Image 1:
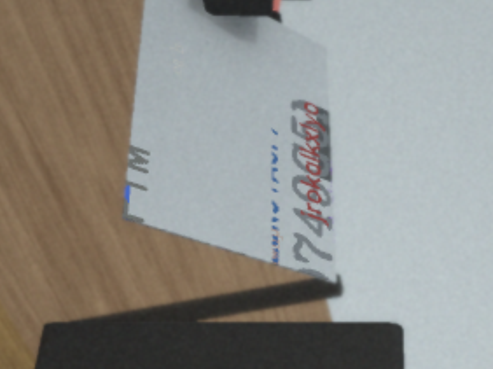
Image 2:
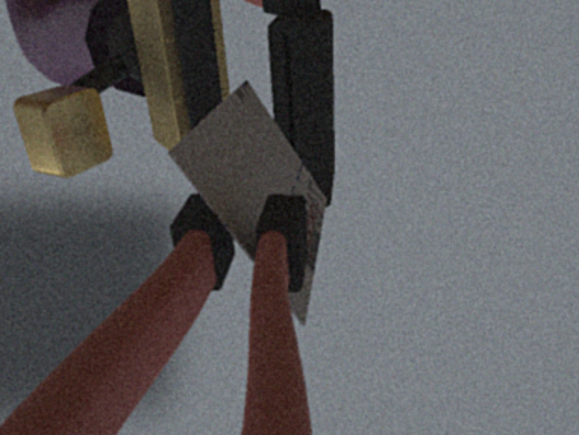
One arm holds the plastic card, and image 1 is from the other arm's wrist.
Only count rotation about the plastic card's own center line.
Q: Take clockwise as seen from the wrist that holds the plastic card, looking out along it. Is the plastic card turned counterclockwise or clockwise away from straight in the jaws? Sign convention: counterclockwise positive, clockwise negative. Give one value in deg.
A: +31
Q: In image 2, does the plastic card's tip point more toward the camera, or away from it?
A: away
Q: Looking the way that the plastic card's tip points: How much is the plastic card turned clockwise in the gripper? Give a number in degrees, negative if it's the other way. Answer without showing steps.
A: -31
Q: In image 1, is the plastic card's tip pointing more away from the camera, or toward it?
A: toward
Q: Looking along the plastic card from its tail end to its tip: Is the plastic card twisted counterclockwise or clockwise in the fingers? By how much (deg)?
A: counterclockwise, 31°
